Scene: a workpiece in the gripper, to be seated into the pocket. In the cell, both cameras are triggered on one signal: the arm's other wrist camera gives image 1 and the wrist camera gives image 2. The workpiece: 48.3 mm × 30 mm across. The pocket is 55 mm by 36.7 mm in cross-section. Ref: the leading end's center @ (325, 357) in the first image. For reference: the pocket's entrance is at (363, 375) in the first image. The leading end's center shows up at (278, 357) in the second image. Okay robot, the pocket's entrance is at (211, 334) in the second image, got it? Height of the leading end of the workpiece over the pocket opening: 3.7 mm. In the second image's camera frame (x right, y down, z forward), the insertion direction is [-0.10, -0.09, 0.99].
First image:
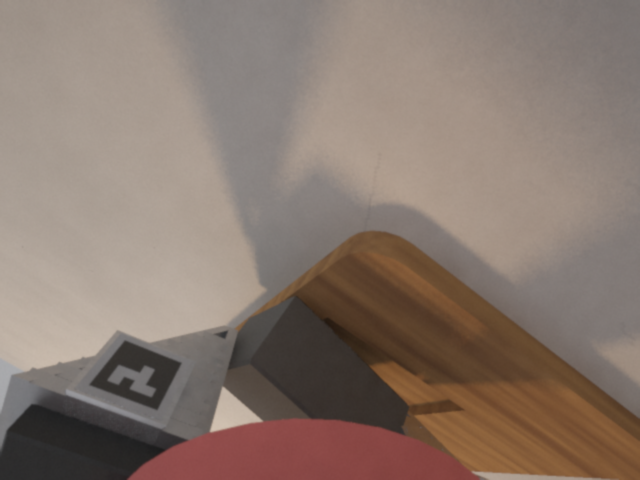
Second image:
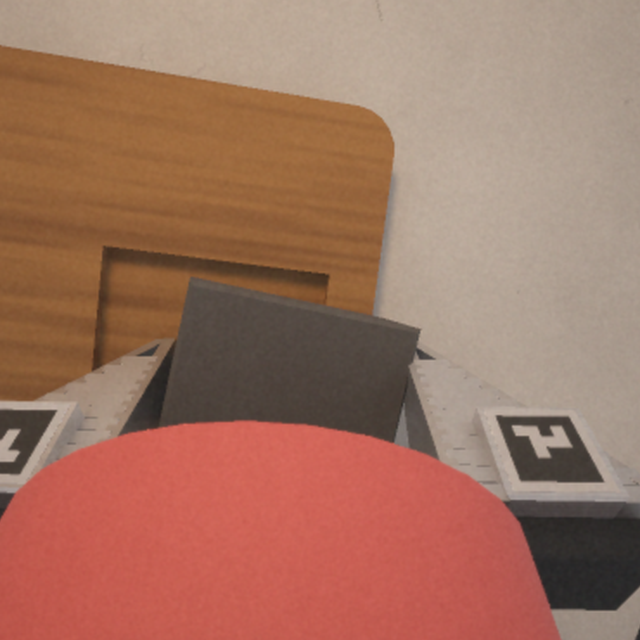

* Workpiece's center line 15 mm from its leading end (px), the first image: (302, 400)
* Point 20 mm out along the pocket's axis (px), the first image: (346, 436)

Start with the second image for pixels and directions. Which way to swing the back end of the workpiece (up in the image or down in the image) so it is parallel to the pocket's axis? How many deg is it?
Up, 1°

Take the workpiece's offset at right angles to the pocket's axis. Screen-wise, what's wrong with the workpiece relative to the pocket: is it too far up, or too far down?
It's too far down on the screen.

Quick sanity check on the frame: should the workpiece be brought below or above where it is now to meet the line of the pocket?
Above
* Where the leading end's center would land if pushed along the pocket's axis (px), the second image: (277, 355)
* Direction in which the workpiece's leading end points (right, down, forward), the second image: [-0.24, -0.10, 0.97]
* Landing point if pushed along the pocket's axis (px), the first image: (329, 347)

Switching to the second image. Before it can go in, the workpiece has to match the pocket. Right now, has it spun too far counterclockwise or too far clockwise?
clockwise

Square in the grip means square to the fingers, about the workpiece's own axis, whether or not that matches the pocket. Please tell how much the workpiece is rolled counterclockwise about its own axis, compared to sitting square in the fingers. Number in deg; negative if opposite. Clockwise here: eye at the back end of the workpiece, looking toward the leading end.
-12

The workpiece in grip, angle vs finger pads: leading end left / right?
Left
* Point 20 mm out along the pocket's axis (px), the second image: (200, 347)
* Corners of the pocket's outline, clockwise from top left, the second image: (102, 245), (329, 274), (311, 416), (89, 395)

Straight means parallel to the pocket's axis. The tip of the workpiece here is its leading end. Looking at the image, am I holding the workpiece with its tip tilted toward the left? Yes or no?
Yes

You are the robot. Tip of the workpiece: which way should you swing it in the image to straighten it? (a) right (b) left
a
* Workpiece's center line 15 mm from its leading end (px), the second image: (290, 371)
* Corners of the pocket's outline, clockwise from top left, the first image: (275, 345), (327, 317), (465, 410), (390, 418)

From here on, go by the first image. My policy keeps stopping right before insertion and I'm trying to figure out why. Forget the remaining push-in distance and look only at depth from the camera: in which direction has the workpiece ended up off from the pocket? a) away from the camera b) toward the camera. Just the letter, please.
b
